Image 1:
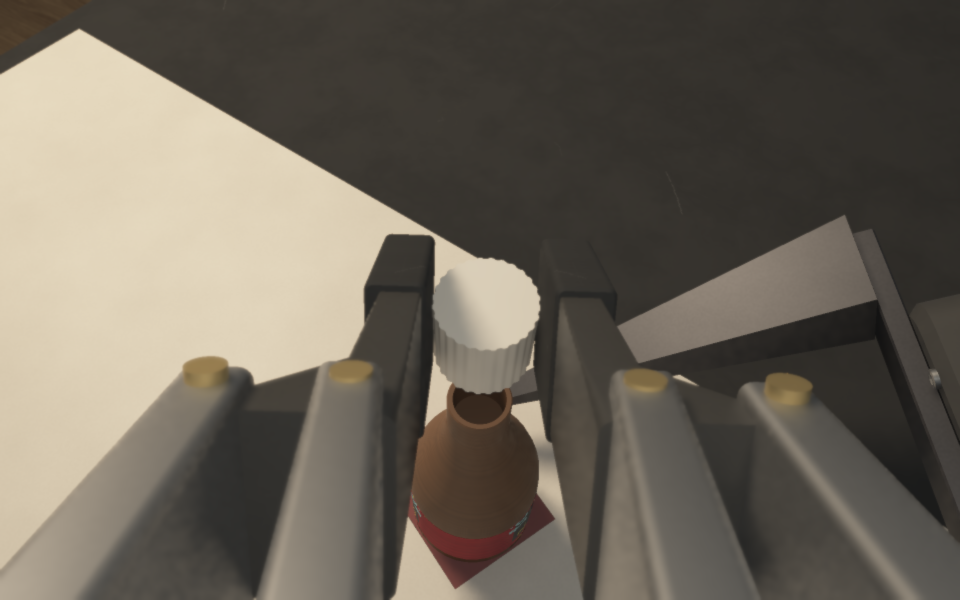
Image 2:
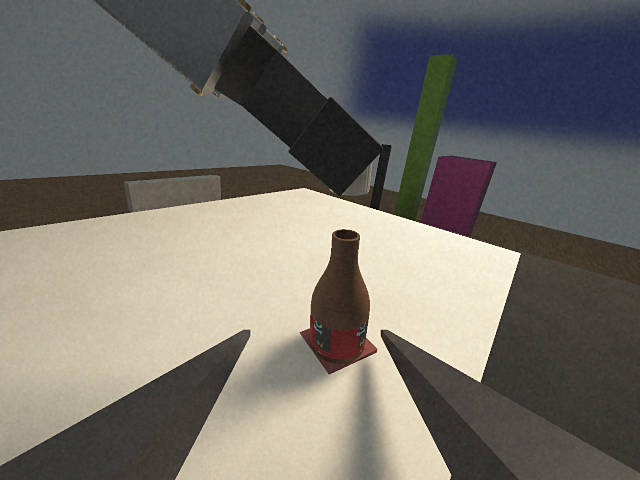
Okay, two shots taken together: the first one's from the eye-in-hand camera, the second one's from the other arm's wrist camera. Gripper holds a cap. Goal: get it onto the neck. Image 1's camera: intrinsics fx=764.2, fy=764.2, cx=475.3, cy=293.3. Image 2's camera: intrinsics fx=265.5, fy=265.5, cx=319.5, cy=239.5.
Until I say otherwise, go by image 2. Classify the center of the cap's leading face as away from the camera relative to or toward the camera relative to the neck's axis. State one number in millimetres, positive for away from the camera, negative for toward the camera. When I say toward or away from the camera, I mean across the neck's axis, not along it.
0.1
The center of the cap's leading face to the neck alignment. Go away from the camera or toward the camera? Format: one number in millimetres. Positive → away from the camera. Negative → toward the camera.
-0.1
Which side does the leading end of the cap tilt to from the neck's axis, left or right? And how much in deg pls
0 degrees
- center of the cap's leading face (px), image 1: [482, 349]
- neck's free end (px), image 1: [479, 398]
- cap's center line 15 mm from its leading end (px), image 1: [485, 310]
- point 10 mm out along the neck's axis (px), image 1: [481, 379]
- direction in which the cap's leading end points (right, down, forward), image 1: [-0.03, 0.53, 0.85]
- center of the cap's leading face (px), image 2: [349, 189]
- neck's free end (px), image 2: [346, 234]
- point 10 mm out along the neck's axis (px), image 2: [347, 217]
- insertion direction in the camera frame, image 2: [-0.03, 0.90, 0.44]
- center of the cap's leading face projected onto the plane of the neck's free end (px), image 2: [345, 234]
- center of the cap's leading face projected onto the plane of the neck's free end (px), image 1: [479, 400]
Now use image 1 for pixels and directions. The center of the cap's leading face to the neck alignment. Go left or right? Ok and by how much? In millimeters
right, 0.1 mm
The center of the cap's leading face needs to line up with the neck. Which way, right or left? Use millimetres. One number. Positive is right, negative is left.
0.1
